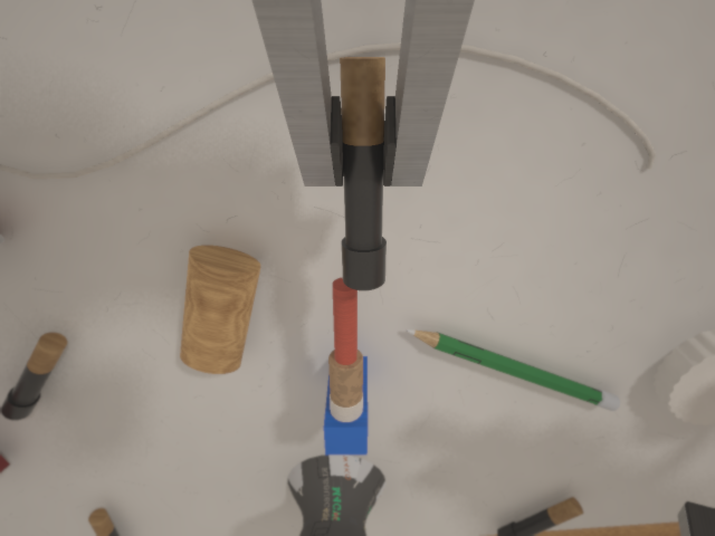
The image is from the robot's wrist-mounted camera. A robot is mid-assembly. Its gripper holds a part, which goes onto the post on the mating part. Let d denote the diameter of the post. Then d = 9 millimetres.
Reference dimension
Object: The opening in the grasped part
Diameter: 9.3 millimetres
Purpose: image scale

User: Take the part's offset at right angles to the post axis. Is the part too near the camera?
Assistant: Yes

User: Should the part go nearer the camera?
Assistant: No

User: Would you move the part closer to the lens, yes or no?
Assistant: No

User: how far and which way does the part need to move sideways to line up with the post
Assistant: 6.5 mm left

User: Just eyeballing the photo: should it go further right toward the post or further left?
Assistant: It should go further left.

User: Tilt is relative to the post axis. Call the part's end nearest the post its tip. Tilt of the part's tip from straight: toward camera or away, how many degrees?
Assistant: Toward, 2°
